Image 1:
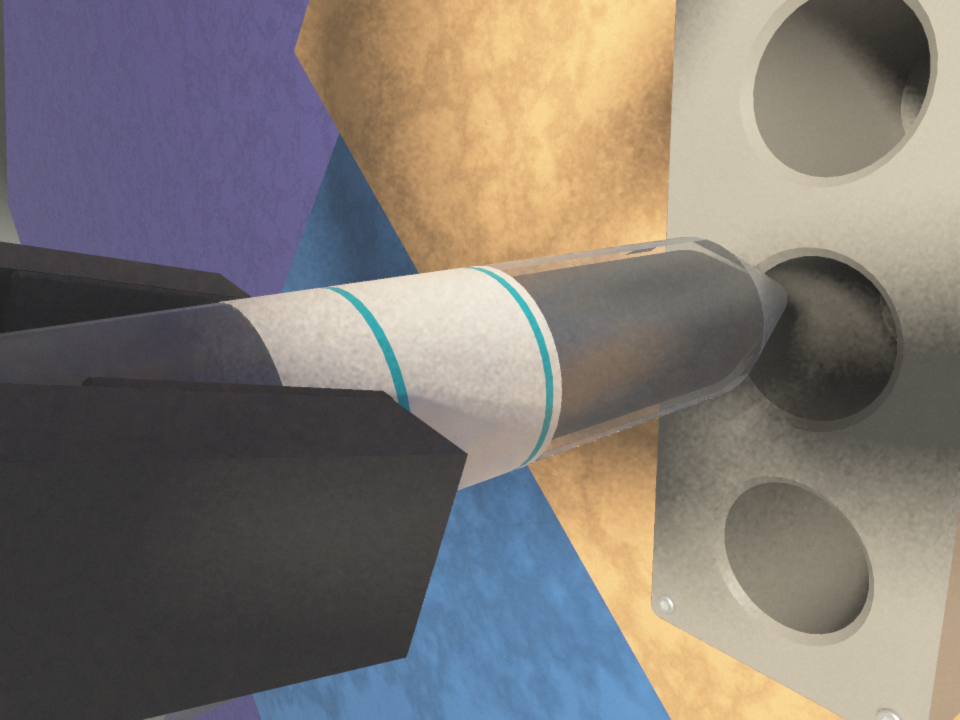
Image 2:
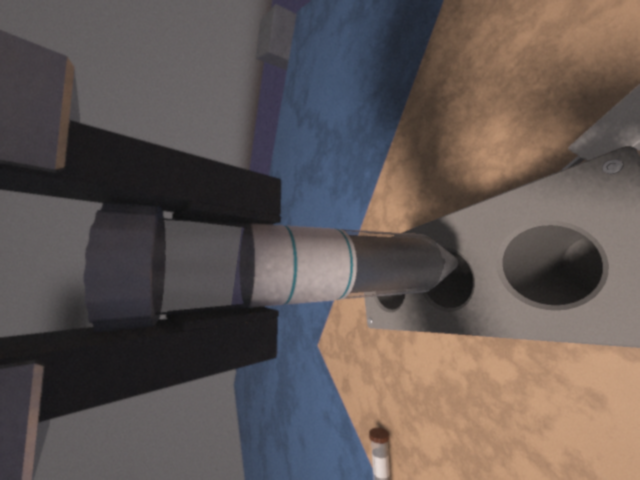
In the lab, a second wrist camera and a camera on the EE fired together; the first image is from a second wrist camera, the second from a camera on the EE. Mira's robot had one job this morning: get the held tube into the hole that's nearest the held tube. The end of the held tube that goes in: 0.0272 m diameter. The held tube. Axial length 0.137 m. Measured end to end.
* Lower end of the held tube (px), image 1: (770, 298)
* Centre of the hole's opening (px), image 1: (805, 341)
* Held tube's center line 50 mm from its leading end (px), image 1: (583, 345)
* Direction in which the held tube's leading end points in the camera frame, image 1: [0.78, -0.18, 0.60]
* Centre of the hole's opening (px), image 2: (443, 279)
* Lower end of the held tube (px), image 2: (451, 262)
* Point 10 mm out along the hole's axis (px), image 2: (430, 279)
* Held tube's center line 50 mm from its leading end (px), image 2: (373, 263)
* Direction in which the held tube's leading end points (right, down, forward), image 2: [0.89, 0.03, 0.46]
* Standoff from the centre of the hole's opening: 0.2 mm
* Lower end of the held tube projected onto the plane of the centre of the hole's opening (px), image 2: (452, 262)
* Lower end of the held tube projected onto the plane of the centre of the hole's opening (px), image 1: (770, 298)
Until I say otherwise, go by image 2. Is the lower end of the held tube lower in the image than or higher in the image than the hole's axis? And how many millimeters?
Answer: Higher, 8.4 mm
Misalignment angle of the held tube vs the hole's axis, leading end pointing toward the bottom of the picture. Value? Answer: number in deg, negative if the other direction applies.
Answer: -1
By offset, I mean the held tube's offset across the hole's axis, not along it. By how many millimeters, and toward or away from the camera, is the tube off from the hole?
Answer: 5.7 mm toward the camera.
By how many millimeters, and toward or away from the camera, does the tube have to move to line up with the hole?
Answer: 5.7 mm away from the camera.
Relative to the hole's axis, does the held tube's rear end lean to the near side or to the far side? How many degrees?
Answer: Far side, 1°
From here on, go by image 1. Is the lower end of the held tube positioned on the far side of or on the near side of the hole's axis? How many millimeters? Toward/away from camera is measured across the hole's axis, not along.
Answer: Far side, 4.5 mm
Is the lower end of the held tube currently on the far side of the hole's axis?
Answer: Yes
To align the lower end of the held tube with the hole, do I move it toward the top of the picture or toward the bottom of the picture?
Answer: Down
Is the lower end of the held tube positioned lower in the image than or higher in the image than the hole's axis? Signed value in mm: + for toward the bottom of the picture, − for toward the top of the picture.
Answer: -9.1
